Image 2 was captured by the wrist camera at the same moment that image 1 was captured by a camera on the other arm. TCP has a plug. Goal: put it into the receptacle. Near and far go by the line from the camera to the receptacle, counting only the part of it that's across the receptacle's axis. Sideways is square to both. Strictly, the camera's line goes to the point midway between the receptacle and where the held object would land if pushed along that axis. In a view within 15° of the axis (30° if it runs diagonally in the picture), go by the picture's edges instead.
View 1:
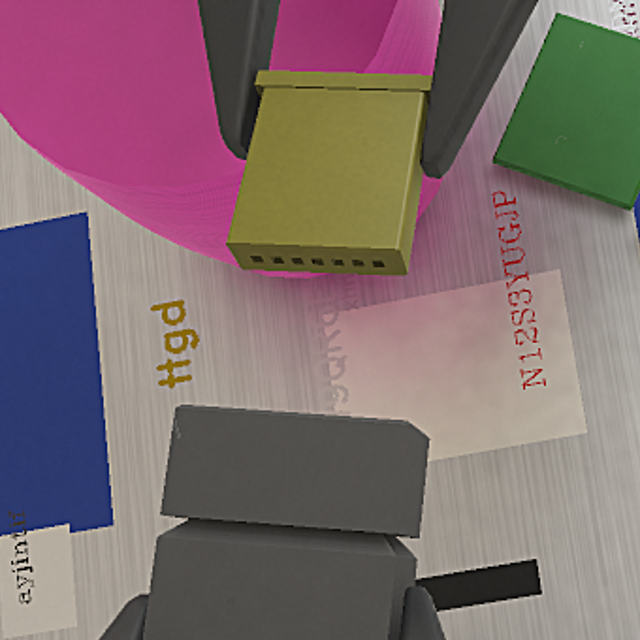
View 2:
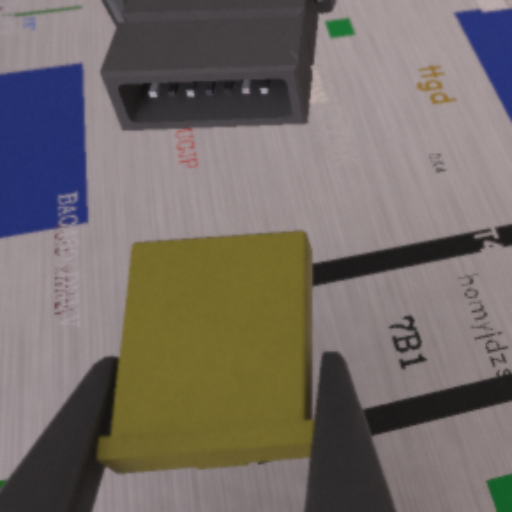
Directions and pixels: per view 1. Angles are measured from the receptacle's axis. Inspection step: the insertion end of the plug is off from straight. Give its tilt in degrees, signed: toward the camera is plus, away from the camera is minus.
14°

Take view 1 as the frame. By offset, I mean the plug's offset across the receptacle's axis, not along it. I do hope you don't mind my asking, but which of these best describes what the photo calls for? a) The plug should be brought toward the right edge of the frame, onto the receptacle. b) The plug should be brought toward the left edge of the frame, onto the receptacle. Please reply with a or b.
a

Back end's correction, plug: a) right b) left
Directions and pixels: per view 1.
b

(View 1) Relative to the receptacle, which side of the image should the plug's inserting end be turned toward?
Right

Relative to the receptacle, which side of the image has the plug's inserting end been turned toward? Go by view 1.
Left

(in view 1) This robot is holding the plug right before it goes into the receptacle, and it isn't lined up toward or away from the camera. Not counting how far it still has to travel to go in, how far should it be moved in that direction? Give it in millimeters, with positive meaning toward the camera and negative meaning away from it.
+6.1 mm

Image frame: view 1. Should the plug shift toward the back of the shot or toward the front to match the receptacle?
Toward the front
